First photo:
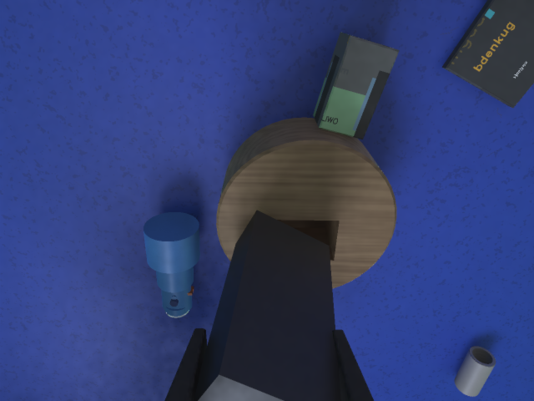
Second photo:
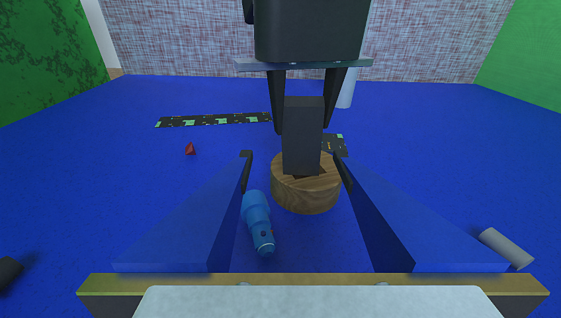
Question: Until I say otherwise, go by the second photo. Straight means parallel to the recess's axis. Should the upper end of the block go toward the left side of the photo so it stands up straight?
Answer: No
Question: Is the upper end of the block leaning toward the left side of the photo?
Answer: Yes
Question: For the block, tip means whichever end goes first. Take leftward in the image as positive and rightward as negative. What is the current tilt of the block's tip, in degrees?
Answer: -4°
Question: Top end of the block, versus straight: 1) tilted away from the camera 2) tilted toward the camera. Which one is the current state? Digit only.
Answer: 2
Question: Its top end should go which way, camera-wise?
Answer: Away from the camera.
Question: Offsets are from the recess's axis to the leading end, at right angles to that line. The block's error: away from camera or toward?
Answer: Toward the camera.
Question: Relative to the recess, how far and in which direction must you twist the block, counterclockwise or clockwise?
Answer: Twist it 27° counterclockwise.
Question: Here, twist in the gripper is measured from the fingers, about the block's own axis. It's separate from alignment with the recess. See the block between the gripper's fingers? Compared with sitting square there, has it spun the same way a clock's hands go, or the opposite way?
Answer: It has spun the same way as a clock's hands, by 27°.
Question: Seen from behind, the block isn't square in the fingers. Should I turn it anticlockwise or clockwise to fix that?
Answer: anticlockwise
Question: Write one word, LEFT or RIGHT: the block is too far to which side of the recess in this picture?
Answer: LEFT
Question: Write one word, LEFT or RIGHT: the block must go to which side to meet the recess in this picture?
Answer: RIGHT
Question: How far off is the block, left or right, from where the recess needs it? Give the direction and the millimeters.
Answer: 6 mm left
